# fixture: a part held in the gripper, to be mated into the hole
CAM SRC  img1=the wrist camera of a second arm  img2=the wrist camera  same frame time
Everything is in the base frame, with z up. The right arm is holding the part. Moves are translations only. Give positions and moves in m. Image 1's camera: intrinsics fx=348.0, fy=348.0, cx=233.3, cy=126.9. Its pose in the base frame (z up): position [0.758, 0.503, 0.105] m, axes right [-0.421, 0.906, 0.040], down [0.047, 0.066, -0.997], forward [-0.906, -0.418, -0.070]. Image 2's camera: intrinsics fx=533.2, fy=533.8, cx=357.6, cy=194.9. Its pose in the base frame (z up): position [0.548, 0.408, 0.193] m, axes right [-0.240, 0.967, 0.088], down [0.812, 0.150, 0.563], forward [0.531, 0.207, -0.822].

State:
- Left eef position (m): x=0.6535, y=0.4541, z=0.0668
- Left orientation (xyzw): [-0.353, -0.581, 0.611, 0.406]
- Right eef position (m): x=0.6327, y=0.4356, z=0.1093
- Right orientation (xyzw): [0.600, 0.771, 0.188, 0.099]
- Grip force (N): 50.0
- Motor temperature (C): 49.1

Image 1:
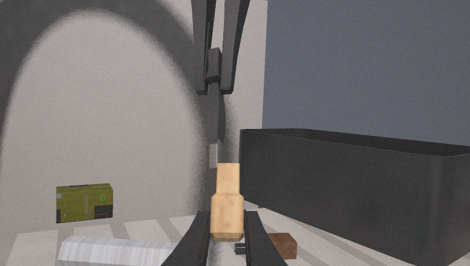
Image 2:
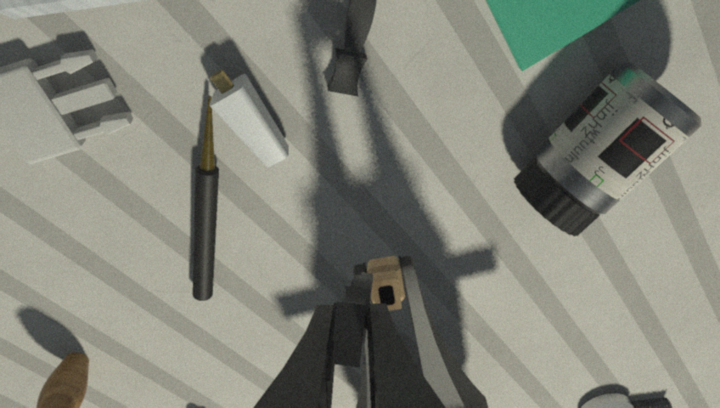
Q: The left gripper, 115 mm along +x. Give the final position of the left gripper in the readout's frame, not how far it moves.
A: x=0.7685, y=0.4541, z=0.0668

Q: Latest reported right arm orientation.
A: [0.600, 0.771, 0.188, 0.099]
